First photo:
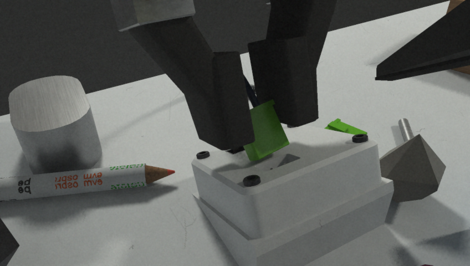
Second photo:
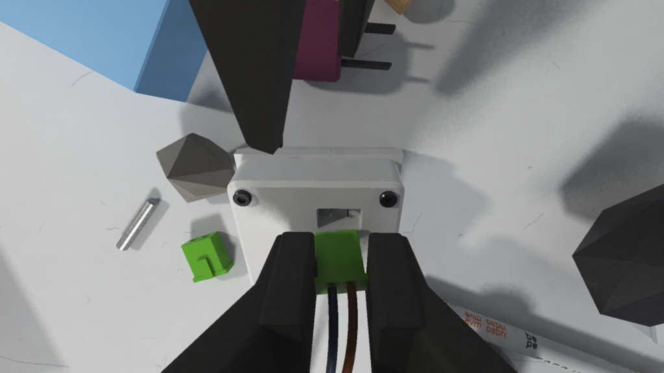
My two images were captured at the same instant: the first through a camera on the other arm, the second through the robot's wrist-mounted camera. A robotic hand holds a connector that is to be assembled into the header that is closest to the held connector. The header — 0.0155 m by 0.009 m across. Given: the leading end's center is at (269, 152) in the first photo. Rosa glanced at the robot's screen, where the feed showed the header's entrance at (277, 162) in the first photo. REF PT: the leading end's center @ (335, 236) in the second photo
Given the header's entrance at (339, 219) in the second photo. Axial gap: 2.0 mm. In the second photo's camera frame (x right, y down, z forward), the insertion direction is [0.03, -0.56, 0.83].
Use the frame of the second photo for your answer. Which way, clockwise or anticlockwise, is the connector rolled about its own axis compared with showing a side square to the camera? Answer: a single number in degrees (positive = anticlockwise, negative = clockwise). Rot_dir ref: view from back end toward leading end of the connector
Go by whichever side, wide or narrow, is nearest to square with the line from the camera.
-4
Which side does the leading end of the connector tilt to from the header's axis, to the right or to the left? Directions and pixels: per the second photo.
Left
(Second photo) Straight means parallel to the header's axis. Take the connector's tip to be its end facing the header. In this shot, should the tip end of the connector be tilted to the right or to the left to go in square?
It should be tilted to the right.
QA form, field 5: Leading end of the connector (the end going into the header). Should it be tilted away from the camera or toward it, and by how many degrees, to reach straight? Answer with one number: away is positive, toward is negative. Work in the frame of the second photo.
16°
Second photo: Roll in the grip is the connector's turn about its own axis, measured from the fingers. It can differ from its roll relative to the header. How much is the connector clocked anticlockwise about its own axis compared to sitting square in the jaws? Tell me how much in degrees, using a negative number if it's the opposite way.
-1
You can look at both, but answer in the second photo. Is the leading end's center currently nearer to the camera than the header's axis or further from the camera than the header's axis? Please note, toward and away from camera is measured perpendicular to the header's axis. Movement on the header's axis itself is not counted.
Further
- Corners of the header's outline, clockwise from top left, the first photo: (253, 166), (287, 153), (301, 157), (265, 171)
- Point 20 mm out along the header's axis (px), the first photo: (267, 109)
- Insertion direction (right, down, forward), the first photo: [0.20, 0.95, 0.25]
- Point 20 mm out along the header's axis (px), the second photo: (338, 263)
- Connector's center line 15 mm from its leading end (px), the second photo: (340, 277)
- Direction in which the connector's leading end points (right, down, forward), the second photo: [-0.09, -0.76, 0.64]
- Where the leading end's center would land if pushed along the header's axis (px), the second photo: (336, 233)
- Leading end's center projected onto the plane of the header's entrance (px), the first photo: (270, 157)
